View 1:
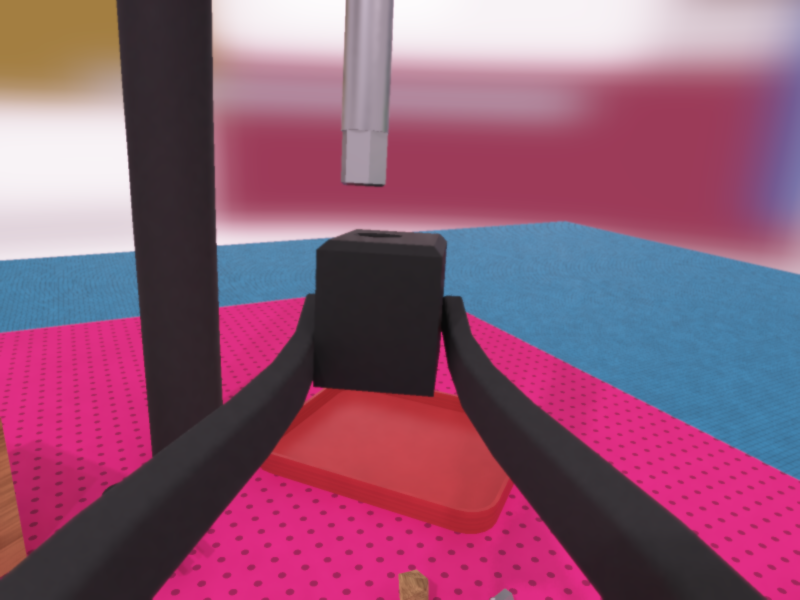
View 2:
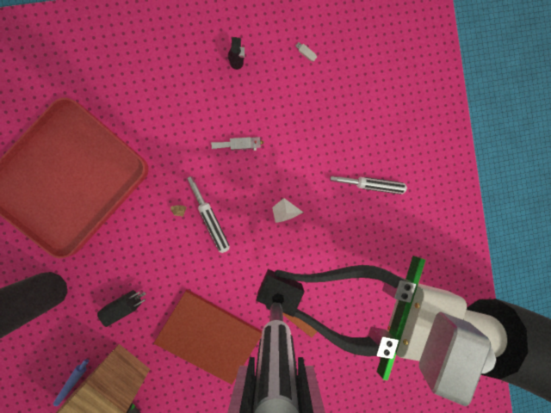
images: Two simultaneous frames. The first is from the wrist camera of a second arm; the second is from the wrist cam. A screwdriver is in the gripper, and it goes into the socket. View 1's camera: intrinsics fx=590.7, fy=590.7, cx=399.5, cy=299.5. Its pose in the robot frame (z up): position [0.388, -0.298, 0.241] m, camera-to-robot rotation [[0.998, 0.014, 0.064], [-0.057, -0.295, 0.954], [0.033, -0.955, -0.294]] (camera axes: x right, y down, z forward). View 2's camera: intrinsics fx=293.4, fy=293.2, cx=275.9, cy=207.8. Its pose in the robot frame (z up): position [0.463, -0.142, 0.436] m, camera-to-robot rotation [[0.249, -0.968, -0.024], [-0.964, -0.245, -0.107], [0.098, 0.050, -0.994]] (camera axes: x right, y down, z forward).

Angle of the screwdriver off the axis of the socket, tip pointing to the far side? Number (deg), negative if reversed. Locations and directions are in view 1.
0

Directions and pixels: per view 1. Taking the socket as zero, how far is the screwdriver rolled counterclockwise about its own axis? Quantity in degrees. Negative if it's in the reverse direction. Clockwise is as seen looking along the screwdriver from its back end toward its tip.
22

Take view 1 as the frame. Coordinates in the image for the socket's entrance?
(378, 235)

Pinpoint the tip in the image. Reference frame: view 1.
(362, 186)

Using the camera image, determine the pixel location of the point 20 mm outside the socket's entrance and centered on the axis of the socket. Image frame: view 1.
(382, 128)

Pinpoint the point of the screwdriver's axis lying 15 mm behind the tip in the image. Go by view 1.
(366, 104)

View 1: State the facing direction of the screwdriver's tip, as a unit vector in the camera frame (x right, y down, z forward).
[-0.05, 0.98, 0.19]

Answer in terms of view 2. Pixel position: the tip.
(276, 307)

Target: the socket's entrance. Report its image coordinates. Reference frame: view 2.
(278, 299)

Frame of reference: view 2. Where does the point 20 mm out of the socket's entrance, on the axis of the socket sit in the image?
(278, 308)

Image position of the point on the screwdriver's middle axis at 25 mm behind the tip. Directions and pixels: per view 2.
(276, 320)

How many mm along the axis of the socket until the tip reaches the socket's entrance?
9 mm

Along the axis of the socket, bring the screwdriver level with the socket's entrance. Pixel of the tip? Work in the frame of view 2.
(276, 303)

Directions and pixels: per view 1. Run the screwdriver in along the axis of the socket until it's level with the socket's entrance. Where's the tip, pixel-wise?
(361, 234)

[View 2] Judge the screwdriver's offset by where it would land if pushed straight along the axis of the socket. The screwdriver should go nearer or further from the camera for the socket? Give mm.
Nearer, 3 mm.

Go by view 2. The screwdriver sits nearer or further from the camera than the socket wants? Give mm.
Further, 3 mm.
